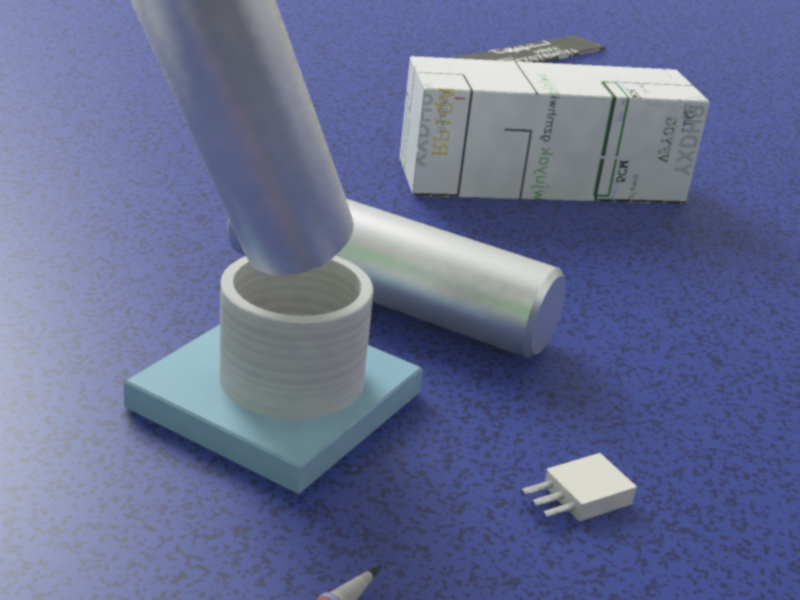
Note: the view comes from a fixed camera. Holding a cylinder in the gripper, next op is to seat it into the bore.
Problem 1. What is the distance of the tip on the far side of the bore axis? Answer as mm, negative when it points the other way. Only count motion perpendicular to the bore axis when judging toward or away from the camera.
-1.9
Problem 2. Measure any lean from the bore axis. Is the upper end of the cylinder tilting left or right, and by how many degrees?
Left, 20 degrees
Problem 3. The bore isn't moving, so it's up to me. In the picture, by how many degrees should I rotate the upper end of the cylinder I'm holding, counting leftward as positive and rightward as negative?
-20°
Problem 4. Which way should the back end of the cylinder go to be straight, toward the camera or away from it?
Away from the camera, by 13°.
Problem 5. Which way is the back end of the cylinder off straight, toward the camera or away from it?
Toward the camera, by 13°.
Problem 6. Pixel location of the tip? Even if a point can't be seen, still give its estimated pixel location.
(301, 241)
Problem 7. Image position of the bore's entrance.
(297, 282)
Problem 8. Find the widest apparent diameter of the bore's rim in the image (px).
129 px
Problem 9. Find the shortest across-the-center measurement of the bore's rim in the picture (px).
62 px
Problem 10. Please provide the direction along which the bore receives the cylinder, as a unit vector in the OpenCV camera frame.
[-0.10, 0.87, 0.49]
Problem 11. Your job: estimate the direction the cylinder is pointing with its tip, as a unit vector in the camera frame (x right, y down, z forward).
[0.24, 0.71, 0.66]
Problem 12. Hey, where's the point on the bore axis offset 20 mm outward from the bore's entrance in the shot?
(301, 219)
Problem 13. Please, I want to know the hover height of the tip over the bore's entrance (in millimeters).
14.1 mm
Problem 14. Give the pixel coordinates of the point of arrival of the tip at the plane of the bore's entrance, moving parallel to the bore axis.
(298, 286)
